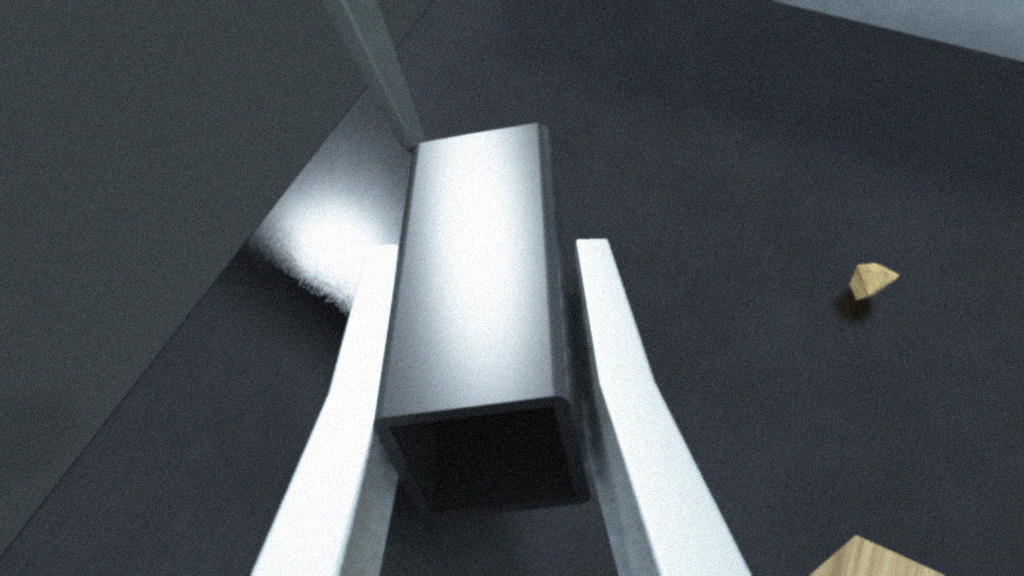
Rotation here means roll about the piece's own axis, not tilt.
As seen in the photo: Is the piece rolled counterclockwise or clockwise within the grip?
Counterclockwise
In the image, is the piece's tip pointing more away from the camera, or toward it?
Away
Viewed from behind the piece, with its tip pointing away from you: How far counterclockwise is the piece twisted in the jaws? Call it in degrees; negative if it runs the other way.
11
